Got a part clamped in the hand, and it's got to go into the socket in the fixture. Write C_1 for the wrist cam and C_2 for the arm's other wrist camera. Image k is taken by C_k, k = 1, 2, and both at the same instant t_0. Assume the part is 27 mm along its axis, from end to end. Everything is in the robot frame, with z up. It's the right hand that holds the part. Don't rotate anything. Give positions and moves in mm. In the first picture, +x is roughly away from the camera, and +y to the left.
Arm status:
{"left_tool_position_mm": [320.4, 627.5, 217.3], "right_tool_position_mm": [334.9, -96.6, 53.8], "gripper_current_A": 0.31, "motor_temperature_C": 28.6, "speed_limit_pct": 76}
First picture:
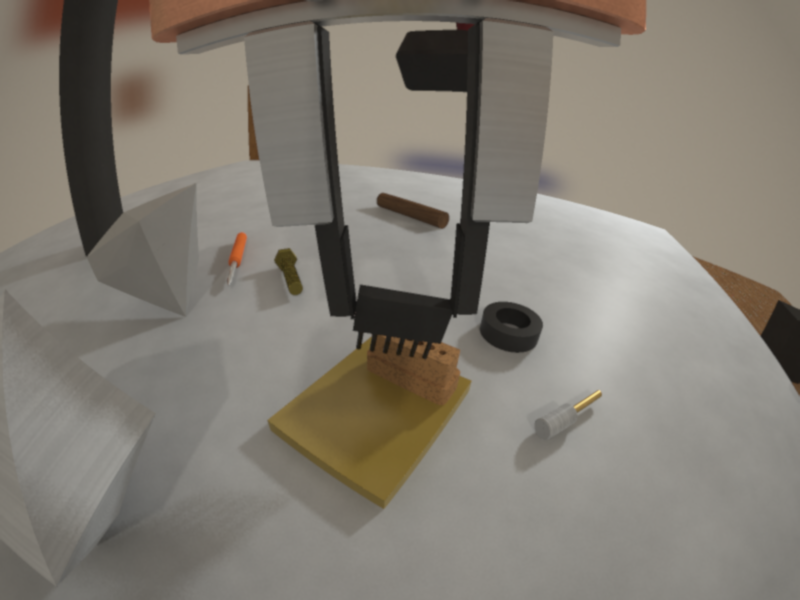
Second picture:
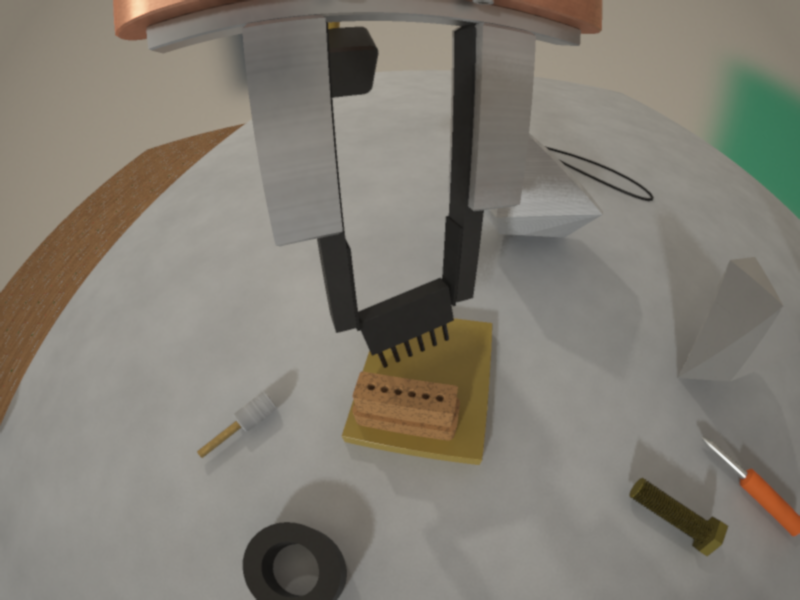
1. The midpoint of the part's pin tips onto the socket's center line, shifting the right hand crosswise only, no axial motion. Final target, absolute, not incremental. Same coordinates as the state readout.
[347.5, -106.1, 53.8]

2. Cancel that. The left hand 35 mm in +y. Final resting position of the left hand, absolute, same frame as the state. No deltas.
[320.4, 662.5, 217.3]
